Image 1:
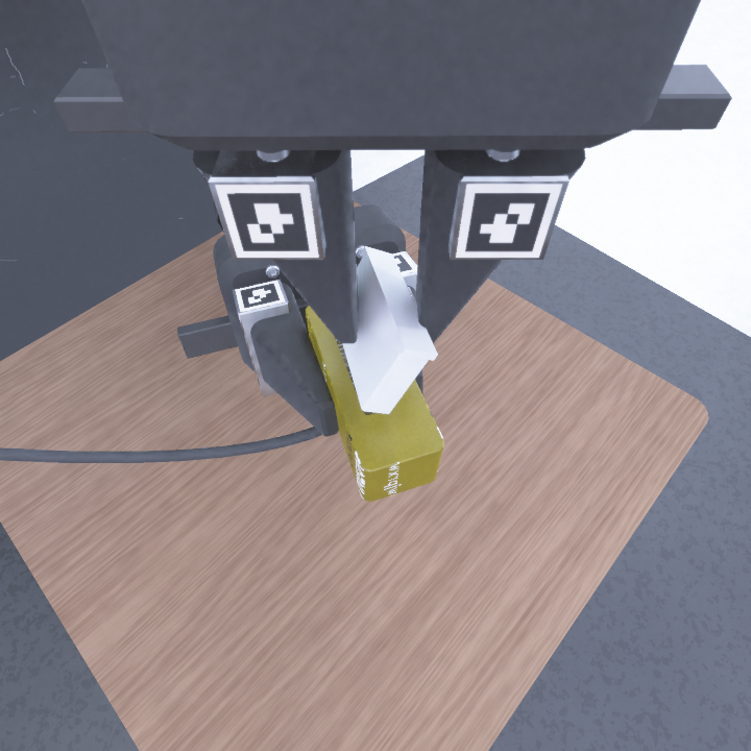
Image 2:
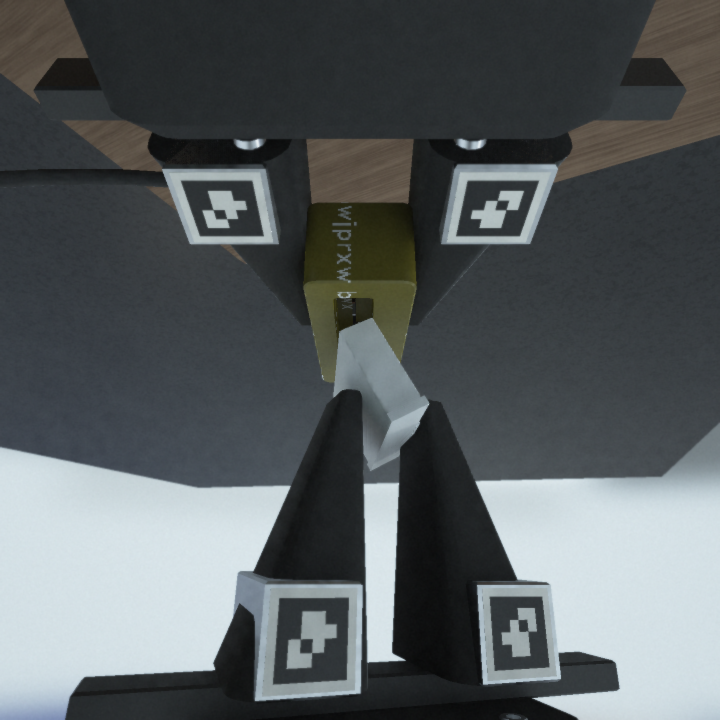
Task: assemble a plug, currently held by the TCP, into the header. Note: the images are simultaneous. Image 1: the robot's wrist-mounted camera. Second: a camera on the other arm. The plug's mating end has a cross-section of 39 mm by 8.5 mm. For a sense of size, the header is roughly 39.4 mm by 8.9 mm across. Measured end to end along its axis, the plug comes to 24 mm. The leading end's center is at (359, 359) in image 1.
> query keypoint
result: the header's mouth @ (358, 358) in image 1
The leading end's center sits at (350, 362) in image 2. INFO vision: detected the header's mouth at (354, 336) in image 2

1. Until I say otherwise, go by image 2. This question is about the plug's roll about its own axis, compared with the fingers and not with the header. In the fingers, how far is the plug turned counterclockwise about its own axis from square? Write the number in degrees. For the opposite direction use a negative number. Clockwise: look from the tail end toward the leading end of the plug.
17

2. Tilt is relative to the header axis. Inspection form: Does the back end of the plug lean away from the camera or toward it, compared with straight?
The back end leans 3° toward the camera.

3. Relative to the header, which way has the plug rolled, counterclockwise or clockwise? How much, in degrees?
clockwise, 6°

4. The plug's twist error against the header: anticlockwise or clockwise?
The twist error is clockwise.

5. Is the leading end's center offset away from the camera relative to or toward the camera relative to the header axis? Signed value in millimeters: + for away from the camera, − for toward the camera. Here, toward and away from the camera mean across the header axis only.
4.5

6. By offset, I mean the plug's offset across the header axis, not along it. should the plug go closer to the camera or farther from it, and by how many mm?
closer to the camera, 4.5 mm

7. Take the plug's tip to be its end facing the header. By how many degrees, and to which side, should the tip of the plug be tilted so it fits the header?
28° to the right

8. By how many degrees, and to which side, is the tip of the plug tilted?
28° to the left

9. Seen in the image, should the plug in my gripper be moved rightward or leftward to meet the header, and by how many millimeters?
Rightward, 1.0 mm

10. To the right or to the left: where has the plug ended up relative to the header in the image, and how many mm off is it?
To the left, 1.0 mm
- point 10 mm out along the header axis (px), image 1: (357, 336)
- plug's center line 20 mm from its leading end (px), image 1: (391, 306)
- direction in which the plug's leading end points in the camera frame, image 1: [-0.44, 0.67, 0.60]
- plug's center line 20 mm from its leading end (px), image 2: (388, 428)
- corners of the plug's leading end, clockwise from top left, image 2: (338, 330), (372, 316), (358, 385), (332, 397)
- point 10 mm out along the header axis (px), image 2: (354, 373)
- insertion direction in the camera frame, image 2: [0.00, -0.93, 0.37]
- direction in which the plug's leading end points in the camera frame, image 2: [-0.47, -0.81, 0.36]
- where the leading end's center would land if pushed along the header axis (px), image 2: (350, 343)
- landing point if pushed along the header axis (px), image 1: (359, 370)
